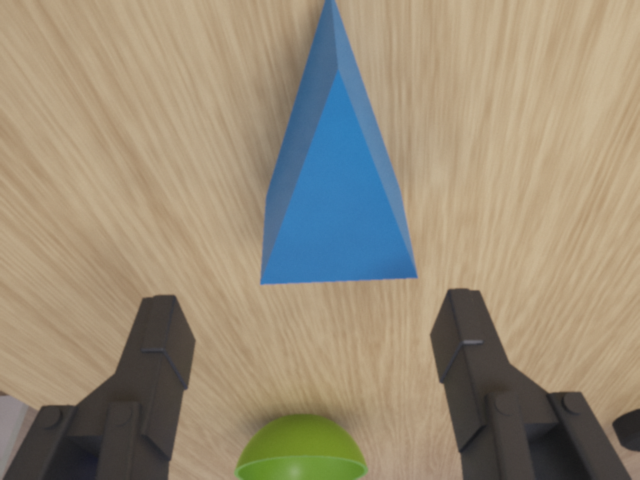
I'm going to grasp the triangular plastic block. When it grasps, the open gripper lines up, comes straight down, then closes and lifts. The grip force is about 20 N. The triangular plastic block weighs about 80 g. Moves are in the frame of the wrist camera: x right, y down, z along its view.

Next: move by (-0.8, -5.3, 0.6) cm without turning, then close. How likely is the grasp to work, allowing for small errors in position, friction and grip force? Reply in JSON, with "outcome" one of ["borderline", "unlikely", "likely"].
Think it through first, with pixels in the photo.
Open fingertips: (166, 137) and (404, 133)
Their height above the table: 1.9 cm
Way in: clear.
The fingers overlap it by 2.3 cm from their tips.
Width at the pads: 3.0 cm
Once gripped, the pads press on it about 20° from head-on.
Weight: about 80 g
Center of mass: (335, 182), 1.7 cm horizontally from the middle of where it's gripped
The pads can hold that.
Answer: {"outcome": "likely"}
